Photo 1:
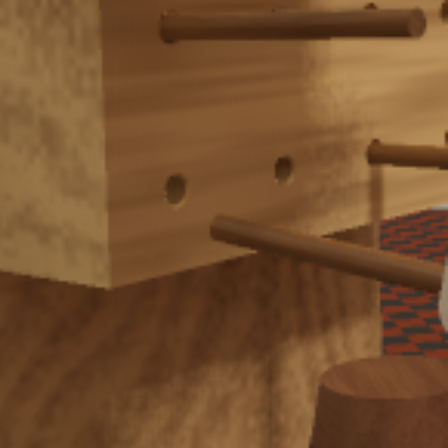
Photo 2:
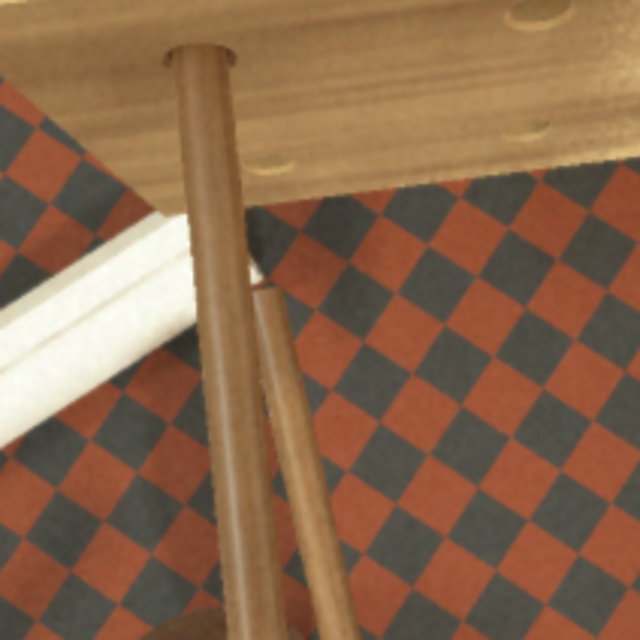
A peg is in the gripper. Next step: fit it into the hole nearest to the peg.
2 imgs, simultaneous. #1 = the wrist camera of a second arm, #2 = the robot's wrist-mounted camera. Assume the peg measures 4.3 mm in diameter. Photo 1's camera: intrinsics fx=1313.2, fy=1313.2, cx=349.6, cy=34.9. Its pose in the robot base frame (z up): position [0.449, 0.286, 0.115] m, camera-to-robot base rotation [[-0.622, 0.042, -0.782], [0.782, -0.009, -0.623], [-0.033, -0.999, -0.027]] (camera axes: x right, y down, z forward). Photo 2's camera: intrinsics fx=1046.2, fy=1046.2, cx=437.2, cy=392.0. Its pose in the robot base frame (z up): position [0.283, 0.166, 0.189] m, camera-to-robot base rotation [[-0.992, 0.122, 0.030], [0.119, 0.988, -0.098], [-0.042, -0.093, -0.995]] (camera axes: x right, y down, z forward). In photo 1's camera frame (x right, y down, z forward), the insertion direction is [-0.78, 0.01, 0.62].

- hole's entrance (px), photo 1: (177, 190)
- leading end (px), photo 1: (218, 227)
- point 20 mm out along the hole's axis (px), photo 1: (268, 199)
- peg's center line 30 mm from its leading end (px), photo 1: (383, 266)
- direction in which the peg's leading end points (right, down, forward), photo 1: [-0.84, -0.11, 0.54]
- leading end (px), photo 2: (262, 291)
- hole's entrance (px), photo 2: (269, 165)
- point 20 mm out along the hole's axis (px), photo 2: (289, 357)
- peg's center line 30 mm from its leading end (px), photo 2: (324, 566)
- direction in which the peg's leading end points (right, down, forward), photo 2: [-0.22, -0.98, -0.02]
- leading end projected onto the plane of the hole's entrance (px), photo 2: (250, 182)
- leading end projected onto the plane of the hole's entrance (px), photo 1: (165, 221)
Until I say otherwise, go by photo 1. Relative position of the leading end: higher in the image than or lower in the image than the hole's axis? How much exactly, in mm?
lower, 5.1 mm
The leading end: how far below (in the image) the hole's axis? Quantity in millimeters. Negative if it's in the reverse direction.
5.1
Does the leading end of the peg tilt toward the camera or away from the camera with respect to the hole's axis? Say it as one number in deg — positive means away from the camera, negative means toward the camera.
-7.0
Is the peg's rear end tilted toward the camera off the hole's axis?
no
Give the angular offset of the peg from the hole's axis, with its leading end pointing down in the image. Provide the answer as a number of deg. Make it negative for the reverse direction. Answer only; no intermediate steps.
-5.6
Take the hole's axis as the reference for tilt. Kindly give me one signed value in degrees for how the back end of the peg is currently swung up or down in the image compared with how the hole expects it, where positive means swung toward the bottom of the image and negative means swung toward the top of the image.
+5.6°
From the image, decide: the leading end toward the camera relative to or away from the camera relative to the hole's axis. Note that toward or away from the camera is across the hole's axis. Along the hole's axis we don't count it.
toward
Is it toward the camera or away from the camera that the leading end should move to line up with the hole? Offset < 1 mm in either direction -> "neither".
away
